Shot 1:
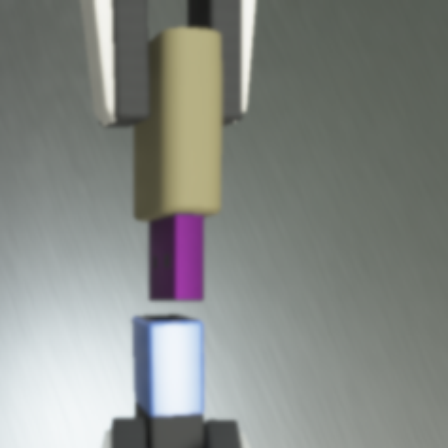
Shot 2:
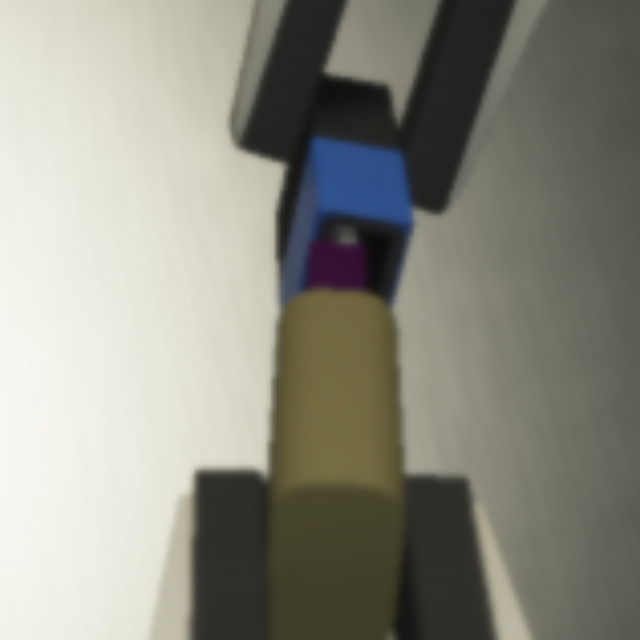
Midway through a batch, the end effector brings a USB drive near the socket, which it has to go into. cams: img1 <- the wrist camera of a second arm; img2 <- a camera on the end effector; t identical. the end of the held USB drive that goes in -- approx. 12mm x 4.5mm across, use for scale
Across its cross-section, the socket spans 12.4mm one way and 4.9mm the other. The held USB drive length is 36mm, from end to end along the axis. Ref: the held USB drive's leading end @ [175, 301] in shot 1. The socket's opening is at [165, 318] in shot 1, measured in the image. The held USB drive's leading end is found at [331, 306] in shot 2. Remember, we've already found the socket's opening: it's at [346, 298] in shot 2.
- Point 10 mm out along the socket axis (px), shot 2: [353, 359]
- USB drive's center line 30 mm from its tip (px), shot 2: [331, 536]
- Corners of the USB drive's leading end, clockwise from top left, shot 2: [307, 238], [365, 241], [353, 371], [298, 368]
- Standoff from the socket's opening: 2 mm
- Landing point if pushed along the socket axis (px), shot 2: [330, 292]
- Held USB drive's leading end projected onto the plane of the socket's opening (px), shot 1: [175, 318]
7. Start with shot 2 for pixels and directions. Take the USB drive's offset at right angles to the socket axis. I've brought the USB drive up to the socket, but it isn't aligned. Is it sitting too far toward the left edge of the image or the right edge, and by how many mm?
The left edge, 1 mm
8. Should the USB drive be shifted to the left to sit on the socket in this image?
No
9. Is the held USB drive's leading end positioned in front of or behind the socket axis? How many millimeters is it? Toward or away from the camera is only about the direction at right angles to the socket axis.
In front, 1 mm
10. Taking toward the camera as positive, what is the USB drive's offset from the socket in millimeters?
1 mm
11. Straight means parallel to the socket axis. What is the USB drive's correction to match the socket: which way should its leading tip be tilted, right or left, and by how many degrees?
Left, 2.7 degrees
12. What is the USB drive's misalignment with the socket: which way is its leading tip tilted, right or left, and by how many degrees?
Right, 2.7 degrees
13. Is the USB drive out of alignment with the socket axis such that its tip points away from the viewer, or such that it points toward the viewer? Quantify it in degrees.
Toward, 2.4 degrees
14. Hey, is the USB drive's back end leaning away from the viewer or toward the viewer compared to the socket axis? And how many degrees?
Away, 2.4 degrees
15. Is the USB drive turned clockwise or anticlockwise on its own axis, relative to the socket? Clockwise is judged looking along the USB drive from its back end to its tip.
Anticlockwise
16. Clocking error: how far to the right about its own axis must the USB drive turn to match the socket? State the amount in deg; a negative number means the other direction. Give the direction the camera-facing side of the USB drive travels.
8.0
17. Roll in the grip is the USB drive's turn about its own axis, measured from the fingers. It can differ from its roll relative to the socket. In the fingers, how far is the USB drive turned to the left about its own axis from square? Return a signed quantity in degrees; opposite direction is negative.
0.1
